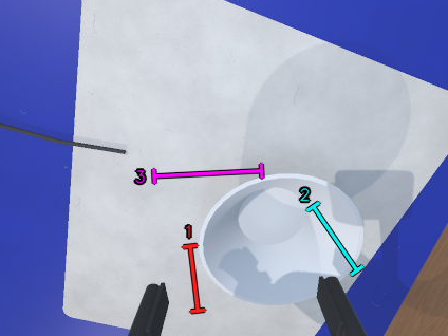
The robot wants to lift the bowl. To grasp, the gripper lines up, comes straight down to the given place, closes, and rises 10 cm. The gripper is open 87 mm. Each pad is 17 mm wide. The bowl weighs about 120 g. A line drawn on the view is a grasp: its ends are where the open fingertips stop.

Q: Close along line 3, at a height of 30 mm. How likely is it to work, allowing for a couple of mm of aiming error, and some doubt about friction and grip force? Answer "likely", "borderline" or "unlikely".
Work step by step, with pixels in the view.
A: Open fingertips: [154, 176] and [261, 170]
Way in: a finger hits the bowl at [267, 176].
Answer: unlikely
